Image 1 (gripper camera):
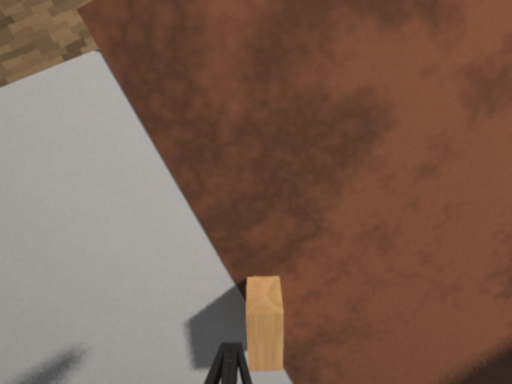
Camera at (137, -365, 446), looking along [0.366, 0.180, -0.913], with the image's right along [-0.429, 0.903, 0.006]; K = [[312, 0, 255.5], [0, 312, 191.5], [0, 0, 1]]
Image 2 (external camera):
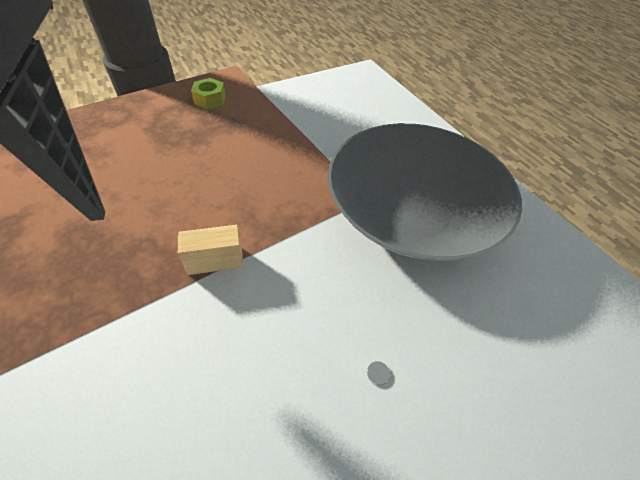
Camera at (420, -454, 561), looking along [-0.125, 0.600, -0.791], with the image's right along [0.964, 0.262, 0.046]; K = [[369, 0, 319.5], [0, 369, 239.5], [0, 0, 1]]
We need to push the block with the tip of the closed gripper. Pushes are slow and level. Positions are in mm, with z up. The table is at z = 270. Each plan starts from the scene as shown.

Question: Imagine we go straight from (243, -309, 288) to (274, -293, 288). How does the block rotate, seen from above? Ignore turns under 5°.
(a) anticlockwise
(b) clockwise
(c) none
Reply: c

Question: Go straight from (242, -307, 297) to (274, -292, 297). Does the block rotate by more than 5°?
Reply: No

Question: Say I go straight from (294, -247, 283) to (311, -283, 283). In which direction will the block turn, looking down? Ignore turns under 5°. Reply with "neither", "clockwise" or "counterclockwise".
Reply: clockwise

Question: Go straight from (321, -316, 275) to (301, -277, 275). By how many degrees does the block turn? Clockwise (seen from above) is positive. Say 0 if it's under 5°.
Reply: -44

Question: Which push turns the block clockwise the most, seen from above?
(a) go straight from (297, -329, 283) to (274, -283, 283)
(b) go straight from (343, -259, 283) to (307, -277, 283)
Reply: (a)

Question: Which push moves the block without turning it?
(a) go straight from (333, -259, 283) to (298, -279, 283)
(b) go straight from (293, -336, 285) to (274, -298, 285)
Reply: (a)
